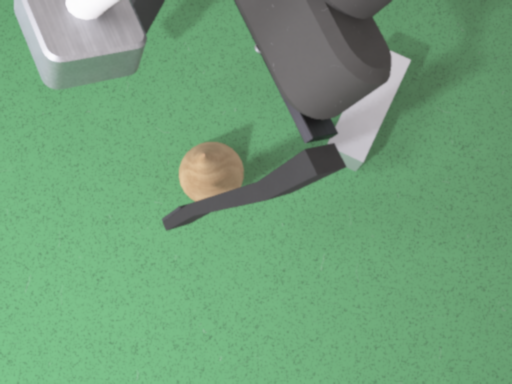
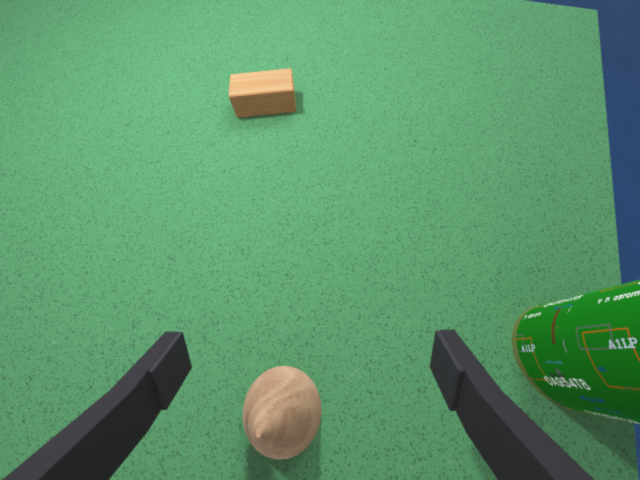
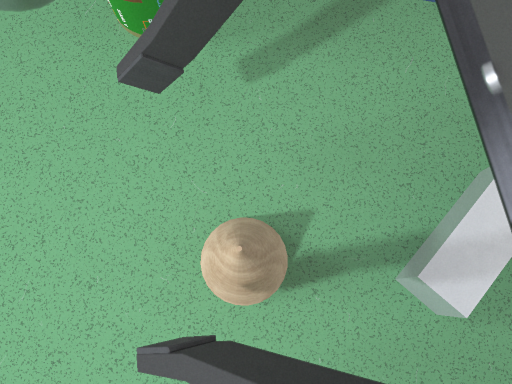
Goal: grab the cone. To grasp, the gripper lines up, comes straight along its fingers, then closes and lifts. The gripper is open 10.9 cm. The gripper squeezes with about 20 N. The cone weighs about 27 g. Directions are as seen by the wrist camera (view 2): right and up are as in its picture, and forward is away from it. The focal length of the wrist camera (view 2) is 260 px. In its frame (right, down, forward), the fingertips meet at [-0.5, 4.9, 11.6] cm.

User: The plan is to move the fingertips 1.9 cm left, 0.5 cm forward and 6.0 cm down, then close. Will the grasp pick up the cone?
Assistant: No.
